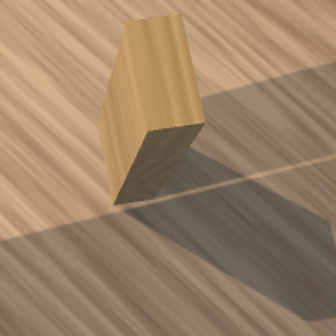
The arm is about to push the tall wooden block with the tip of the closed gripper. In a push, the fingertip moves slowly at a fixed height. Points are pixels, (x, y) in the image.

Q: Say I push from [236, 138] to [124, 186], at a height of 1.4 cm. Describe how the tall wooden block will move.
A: It slides, and turns clockwise by about 55° (seen from above).
